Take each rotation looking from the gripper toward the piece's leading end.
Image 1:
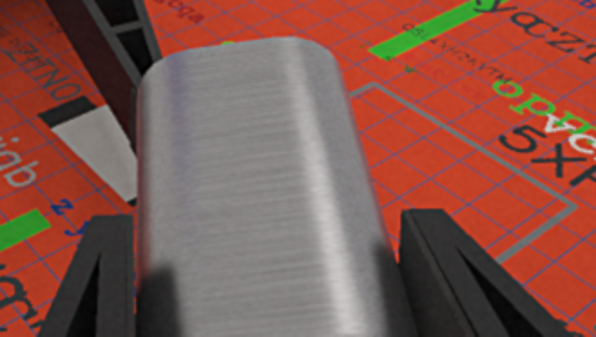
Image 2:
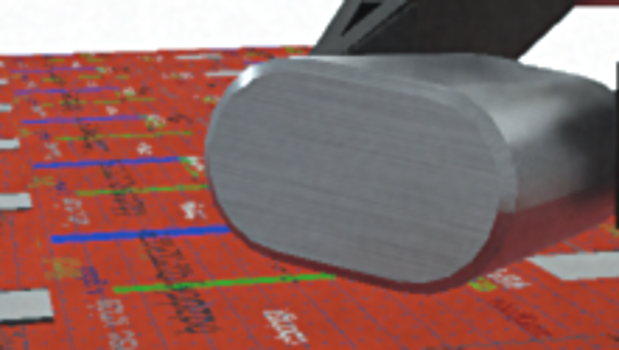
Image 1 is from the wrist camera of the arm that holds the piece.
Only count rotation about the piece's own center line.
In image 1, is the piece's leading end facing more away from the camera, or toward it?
away
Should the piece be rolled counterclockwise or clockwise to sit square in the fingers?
clockwise
